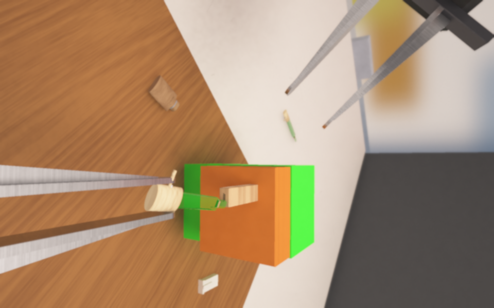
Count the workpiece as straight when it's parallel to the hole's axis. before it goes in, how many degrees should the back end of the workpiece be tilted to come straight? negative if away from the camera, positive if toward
-9.8°
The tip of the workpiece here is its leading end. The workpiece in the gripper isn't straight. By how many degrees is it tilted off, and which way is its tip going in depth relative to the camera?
9.8°, tip away from the camera
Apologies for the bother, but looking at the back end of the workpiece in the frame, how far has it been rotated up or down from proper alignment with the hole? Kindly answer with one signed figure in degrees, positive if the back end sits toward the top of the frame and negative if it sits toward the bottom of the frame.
+8.3°
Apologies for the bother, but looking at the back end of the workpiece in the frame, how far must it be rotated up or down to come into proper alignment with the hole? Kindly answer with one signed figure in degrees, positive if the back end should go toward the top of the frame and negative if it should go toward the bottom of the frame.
-8.3°
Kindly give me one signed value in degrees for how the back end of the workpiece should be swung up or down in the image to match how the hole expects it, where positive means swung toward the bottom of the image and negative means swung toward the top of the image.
+8.3°
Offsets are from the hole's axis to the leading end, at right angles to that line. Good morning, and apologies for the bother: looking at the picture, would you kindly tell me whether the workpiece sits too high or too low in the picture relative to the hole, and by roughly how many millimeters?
Too low, by 4.0 mm
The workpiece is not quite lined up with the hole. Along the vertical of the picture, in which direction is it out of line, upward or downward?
Downward
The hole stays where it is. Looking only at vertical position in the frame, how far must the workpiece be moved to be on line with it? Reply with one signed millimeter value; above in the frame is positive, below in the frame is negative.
+4.0 mm
